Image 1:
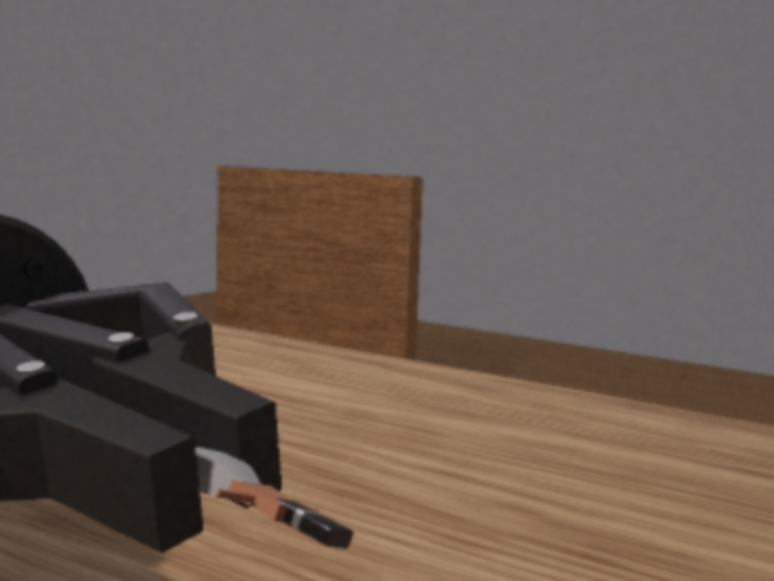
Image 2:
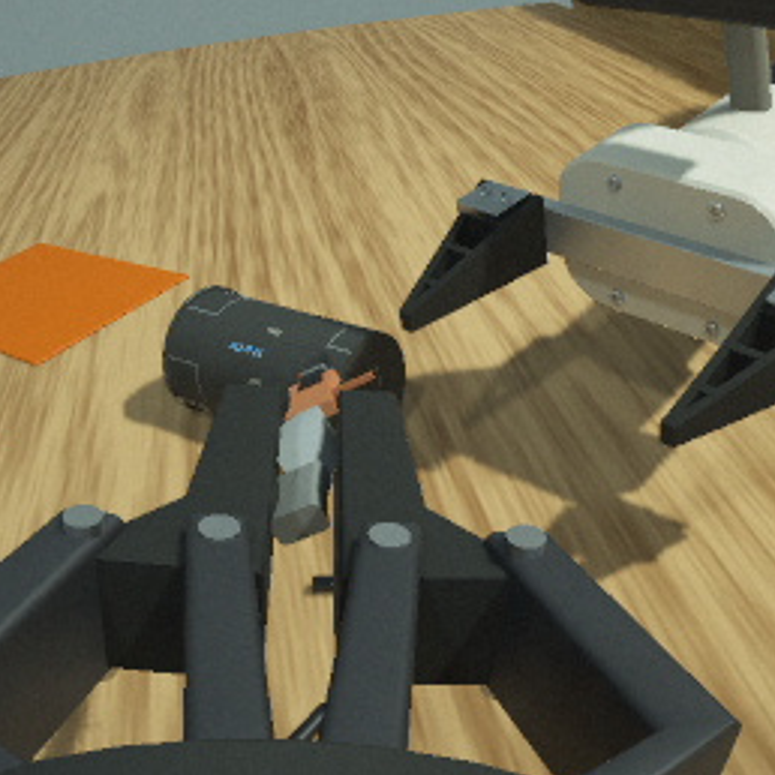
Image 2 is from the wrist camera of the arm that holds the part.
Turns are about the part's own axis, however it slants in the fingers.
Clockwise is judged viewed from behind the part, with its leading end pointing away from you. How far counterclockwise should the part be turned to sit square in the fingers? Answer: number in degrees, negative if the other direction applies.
-30.4
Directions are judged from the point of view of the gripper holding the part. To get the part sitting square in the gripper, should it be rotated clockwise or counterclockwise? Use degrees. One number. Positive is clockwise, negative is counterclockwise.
30.4
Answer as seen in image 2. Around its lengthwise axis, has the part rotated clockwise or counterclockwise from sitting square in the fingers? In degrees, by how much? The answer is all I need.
30.4 degrees counterclockwise
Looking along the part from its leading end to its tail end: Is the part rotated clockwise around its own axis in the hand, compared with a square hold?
yes
